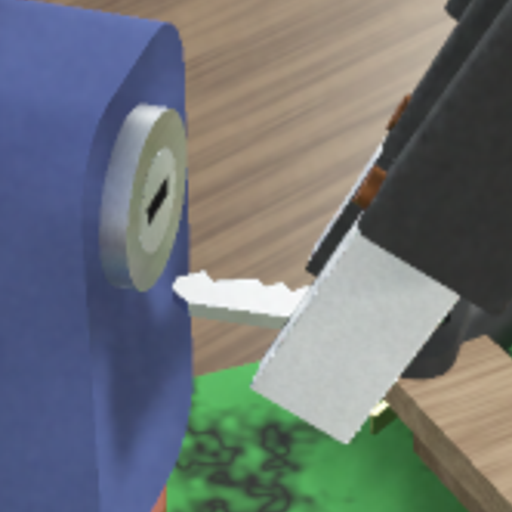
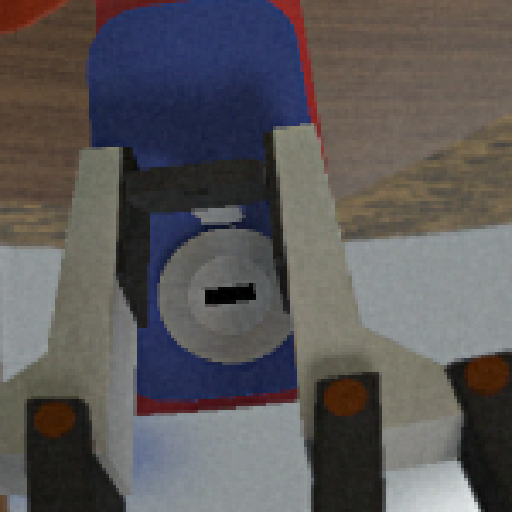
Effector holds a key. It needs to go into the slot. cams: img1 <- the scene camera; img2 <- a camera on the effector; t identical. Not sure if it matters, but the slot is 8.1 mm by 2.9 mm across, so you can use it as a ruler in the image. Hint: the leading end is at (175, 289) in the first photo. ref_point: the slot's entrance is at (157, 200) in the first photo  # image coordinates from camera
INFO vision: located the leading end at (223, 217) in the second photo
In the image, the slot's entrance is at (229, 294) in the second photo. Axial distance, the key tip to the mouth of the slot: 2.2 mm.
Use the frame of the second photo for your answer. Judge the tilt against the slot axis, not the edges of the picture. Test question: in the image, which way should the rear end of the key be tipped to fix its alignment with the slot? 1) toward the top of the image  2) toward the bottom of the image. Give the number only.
1
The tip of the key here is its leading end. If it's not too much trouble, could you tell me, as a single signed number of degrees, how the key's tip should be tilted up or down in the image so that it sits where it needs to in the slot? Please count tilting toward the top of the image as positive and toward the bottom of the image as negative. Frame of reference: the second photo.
-2.1°
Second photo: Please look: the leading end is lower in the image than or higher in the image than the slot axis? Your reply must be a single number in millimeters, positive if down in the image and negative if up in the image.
-13.0
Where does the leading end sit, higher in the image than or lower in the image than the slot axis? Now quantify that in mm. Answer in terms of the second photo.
13.0 mm higher
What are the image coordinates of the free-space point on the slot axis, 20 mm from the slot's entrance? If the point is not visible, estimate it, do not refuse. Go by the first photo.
(309, 228)
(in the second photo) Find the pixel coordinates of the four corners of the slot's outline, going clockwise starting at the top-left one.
(203, 289), (254, 283), (256, 300), (205, 306)
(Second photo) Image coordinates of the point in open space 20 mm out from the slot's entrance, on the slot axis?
(217, 281)
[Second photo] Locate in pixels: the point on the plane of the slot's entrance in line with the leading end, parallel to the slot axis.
(224, 219)
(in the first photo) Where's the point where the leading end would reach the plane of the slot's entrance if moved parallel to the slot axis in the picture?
(159, 286)
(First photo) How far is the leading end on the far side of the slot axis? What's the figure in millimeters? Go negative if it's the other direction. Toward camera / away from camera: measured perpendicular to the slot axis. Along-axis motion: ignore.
7.5
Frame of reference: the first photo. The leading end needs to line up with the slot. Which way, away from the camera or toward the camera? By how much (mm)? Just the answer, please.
7.5 mm toward
